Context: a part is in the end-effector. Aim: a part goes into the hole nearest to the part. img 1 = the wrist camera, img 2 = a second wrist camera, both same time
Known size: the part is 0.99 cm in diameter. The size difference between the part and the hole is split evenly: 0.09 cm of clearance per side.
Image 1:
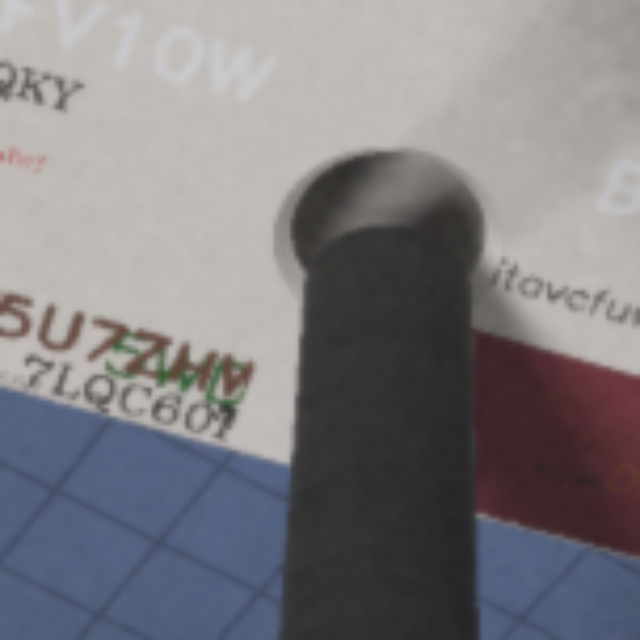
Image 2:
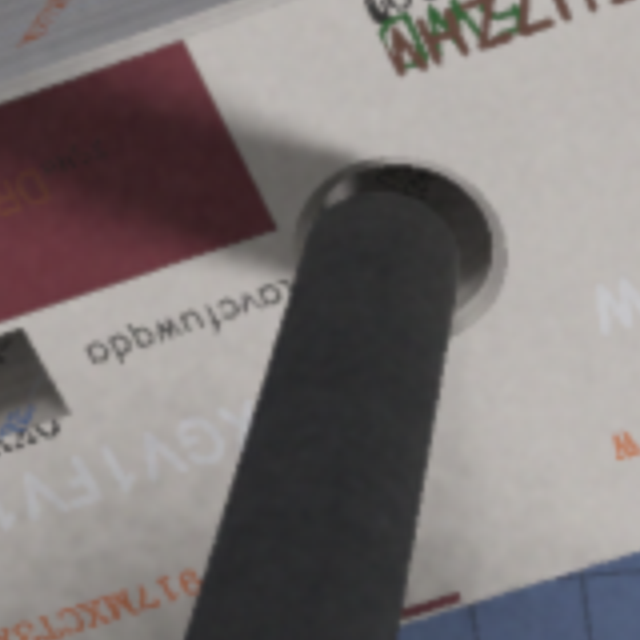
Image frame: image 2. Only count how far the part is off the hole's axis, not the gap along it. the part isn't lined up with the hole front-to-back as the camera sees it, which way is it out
forward, toward the camera

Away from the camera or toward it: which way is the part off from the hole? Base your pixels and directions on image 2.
toward

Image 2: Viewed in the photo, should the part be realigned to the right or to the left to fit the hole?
Right
